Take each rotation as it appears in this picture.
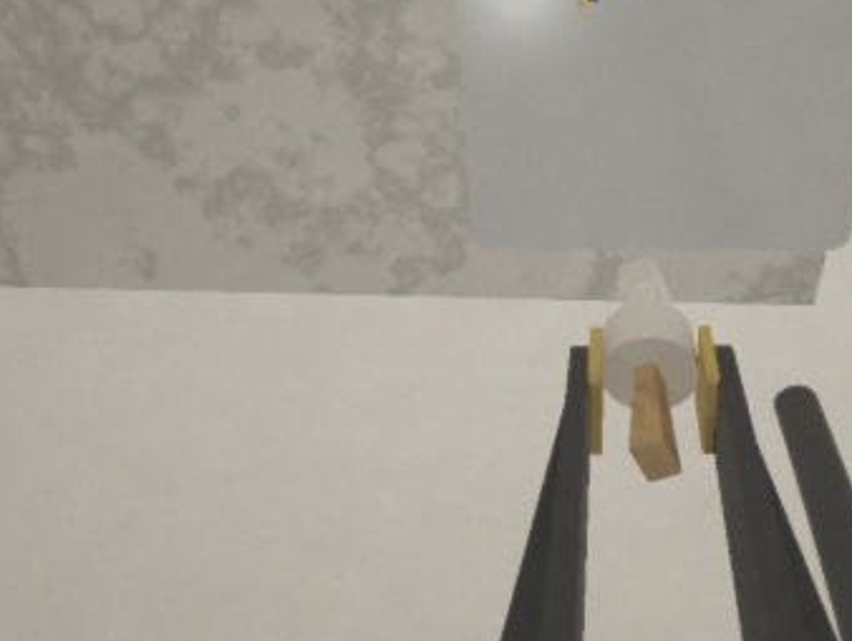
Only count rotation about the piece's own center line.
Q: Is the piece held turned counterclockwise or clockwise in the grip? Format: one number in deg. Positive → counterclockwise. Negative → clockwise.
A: 23
